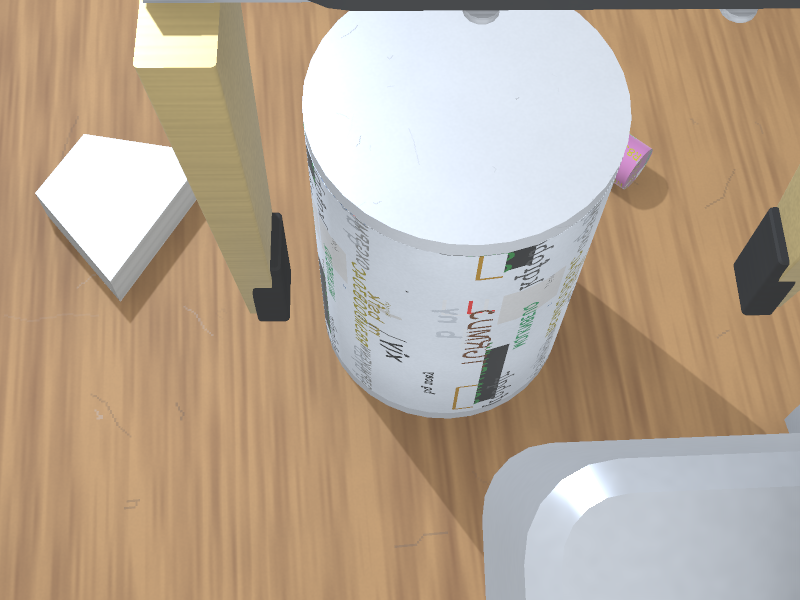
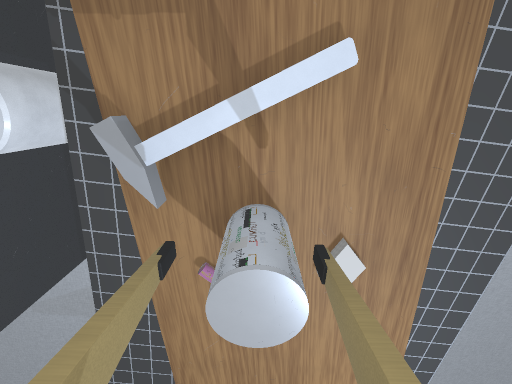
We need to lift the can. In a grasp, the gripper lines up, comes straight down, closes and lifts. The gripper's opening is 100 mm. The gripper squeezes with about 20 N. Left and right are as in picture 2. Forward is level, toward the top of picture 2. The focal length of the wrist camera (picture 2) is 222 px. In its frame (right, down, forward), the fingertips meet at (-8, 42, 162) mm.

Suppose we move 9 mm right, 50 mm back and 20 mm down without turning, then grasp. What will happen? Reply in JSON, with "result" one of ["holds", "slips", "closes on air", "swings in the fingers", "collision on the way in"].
{"result": "holds"}

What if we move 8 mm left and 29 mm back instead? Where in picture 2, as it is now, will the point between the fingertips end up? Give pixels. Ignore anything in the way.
(235, 282)

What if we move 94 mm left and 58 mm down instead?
(151, 215)

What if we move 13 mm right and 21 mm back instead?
(262, 273)

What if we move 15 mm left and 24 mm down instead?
(227, 233)
